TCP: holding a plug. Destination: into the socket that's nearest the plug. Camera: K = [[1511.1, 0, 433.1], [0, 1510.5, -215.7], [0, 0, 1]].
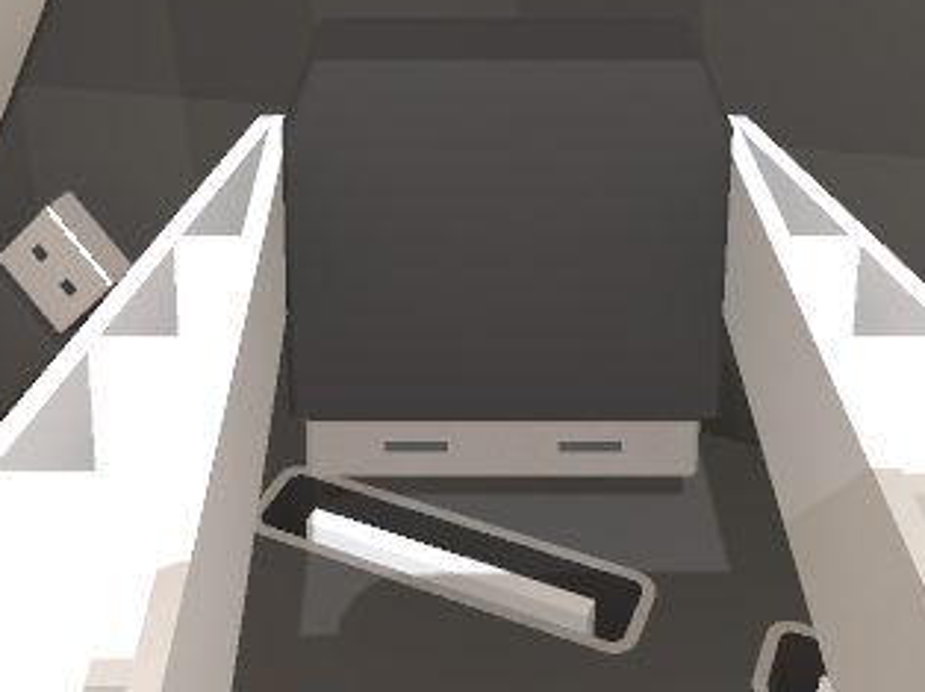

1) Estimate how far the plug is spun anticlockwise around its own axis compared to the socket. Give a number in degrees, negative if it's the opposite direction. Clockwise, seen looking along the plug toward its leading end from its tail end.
+24

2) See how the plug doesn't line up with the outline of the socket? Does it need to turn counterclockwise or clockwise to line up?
clockwise

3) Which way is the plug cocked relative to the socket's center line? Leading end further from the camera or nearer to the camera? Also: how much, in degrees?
0 degrees

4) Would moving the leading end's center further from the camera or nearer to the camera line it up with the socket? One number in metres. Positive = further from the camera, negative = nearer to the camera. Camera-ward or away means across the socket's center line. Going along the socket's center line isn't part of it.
-0.0022
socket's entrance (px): (445, 552)
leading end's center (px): (500, 452)
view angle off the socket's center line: 49 degrees
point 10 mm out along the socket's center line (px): (445, 455)
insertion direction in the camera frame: [0.00, 0.97, 0.25]
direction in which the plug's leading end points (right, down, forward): [0.00, 0.97, 0.25]
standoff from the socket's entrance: 0.0087 m
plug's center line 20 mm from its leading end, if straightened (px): (503, 251)
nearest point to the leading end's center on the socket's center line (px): (445, 468)
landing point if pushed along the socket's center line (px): (499, 535)
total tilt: 0 degrees
